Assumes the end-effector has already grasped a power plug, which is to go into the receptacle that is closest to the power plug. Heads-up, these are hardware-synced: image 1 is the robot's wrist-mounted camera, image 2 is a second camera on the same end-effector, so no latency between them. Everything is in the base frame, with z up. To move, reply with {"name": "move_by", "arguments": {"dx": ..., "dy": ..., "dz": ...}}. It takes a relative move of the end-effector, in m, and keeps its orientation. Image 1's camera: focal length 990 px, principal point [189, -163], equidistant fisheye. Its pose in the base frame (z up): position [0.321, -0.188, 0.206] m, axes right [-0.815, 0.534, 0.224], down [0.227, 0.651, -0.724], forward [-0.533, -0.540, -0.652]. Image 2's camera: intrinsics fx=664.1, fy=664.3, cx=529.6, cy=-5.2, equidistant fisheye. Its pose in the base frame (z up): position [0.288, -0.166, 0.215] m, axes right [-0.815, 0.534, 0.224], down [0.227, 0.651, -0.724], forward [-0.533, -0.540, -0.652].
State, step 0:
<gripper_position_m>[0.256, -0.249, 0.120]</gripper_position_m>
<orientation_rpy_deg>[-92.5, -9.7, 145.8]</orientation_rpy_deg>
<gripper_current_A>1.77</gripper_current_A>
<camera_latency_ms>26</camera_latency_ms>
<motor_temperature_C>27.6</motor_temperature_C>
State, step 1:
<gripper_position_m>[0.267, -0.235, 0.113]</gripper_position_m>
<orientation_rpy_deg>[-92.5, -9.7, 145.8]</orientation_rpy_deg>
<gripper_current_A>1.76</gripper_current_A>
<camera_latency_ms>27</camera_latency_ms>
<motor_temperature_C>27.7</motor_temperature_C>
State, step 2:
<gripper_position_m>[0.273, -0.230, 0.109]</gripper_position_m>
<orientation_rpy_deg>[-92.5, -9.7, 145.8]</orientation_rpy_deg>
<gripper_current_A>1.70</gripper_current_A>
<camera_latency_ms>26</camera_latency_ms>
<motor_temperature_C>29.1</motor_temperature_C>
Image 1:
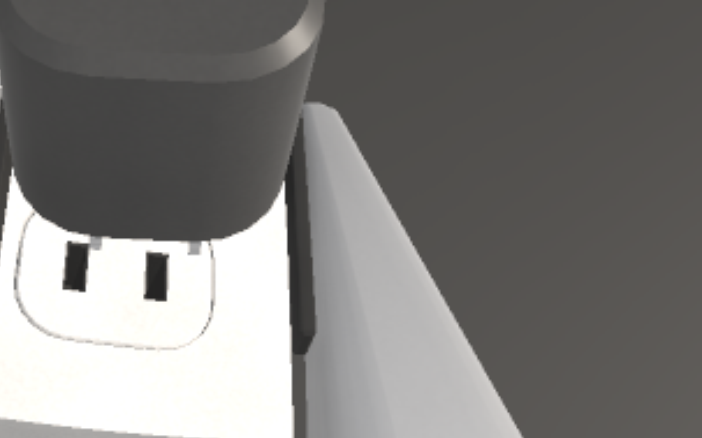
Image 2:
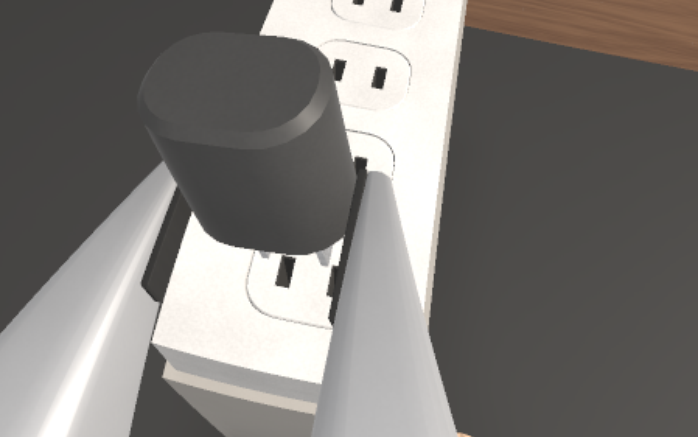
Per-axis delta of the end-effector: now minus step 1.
[0.006, 0.005, -0.004]
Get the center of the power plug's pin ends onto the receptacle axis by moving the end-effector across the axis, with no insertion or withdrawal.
{"name": "move_by", "arguments": {"dx": -0.003, "dy": -0.004, "dz": 0.000}}
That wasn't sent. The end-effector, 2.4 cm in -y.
{"name": "move_by", "arguments": {"dx": 0.000, "dy": -0.024, "dz": 0.000}}
